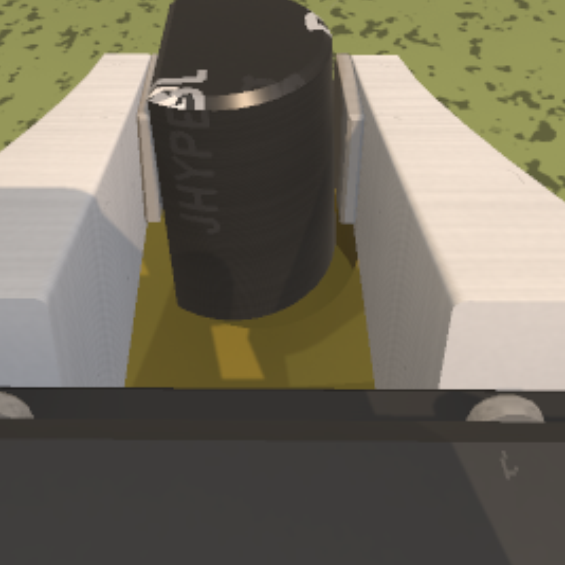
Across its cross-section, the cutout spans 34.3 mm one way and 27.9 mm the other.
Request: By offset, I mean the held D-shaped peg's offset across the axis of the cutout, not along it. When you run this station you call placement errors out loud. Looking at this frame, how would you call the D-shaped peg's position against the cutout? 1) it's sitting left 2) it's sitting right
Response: 1

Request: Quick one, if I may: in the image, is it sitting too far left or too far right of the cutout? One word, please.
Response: left

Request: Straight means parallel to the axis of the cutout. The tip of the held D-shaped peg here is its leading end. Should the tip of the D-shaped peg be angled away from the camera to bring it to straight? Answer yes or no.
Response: yes

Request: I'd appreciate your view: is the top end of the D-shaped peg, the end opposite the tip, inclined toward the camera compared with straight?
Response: No

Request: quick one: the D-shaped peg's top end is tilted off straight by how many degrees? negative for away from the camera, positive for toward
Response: -2°

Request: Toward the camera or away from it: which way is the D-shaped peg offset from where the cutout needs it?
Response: Toward

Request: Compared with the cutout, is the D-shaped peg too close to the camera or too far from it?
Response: Too close
